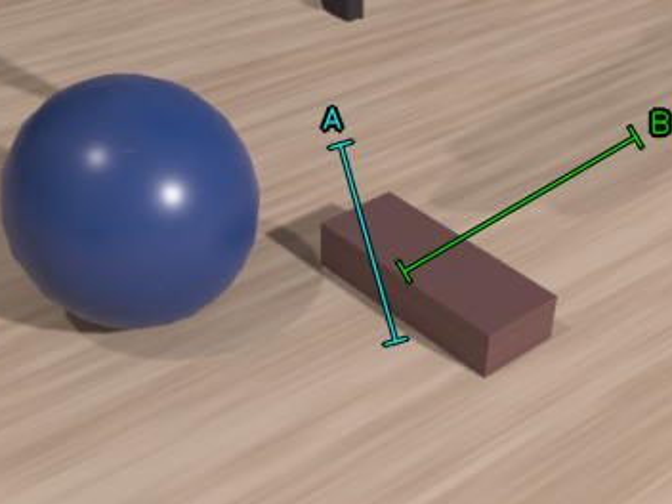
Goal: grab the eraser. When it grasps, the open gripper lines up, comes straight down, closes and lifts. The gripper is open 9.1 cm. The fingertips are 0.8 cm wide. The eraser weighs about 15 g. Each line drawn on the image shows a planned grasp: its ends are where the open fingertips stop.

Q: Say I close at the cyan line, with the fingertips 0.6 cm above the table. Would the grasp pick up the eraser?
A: No
